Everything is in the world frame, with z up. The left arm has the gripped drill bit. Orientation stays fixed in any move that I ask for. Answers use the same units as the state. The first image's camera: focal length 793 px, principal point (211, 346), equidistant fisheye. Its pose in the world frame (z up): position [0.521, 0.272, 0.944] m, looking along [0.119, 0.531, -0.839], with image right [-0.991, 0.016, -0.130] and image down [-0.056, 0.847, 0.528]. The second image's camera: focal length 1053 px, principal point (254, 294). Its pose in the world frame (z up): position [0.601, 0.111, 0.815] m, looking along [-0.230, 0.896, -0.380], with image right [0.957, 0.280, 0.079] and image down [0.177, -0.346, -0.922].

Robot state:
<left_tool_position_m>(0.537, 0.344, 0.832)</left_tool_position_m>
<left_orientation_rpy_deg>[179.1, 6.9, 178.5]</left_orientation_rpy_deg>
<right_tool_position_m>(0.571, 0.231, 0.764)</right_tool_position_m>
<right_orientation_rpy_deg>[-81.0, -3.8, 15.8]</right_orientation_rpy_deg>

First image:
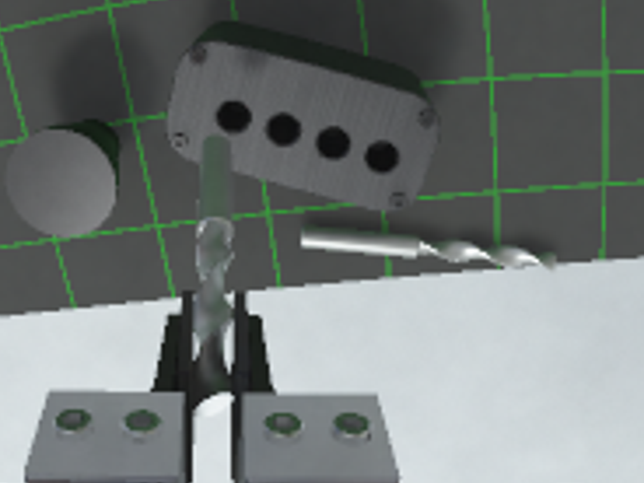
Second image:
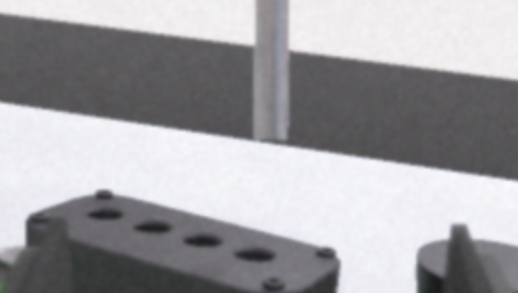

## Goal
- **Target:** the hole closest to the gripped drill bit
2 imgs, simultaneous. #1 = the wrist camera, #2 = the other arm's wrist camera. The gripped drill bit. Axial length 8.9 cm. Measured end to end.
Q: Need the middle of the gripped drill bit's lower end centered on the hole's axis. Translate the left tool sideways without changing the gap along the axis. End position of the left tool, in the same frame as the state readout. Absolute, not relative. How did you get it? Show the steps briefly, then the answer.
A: Now at (0.537, 0.344, 0.832)
Move by (-0.001, 0.000, 0.000)
x: 0.537 - 0.001 = 0.536
y: 0.344 + 0.000 = 0.344
z: 0.832 + 0.000 = 0.832
Final answer: (0.536, 0.344, 0.832)
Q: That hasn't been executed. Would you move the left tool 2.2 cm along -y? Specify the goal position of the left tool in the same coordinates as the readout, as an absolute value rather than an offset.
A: (0.537, 0.322, 0.832)
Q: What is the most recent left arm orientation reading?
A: [179.1, 6.9, 178.5]
